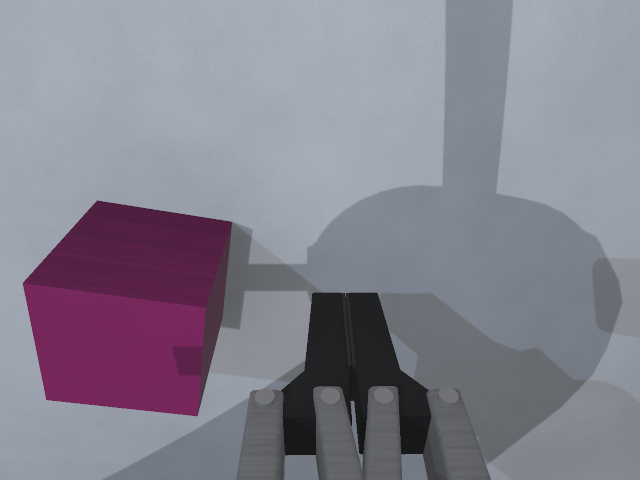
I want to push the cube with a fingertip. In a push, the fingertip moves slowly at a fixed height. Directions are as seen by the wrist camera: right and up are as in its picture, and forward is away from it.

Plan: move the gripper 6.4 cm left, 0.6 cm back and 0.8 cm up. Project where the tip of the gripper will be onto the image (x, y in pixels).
(136, 288)

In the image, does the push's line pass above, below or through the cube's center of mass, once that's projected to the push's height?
Above it

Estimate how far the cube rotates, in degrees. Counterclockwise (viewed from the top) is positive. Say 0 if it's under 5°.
37
